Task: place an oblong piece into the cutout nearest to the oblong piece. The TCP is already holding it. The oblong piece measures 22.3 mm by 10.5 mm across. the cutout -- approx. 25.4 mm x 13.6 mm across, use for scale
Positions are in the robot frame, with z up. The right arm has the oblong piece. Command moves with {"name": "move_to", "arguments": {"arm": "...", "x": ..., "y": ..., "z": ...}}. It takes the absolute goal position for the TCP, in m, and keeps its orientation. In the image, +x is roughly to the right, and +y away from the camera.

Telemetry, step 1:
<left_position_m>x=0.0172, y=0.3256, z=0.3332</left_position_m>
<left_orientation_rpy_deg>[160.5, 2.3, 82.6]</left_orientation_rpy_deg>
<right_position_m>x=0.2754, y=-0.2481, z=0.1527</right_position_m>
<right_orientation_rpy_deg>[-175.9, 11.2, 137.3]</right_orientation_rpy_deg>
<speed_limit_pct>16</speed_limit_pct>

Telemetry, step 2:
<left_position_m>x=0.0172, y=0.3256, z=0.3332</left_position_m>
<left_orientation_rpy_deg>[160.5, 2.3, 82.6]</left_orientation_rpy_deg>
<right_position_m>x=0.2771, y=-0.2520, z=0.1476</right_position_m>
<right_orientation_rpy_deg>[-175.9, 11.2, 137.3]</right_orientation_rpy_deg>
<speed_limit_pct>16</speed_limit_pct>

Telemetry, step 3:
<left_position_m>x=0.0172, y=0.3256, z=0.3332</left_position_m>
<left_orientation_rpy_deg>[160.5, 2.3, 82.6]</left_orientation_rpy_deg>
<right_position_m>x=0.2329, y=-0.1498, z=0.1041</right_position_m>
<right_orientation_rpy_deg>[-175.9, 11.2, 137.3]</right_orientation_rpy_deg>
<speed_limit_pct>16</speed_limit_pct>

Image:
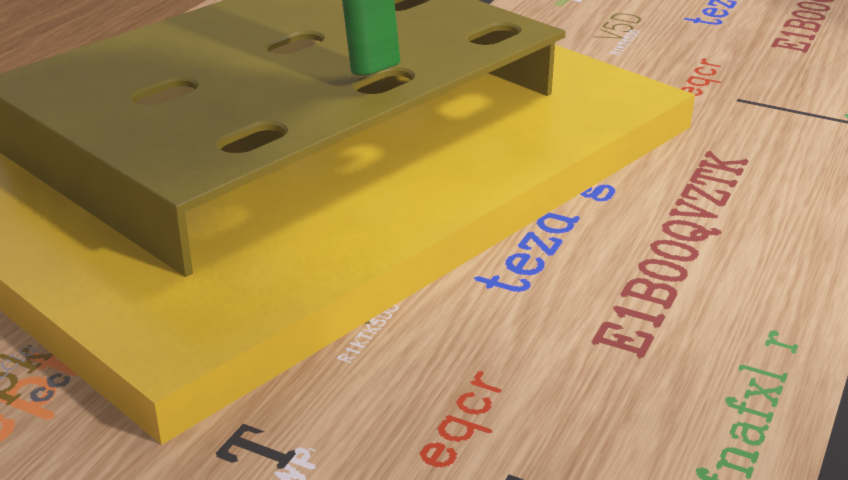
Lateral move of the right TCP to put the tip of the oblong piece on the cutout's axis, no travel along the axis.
{"name": "move_to", "arguments": {"arm": "right", "x": 0.2356, "y": -0.1466, "z": 0.1041}}

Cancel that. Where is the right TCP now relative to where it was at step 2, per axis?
x=-0.0442, y=0.1022, z=-0.0435
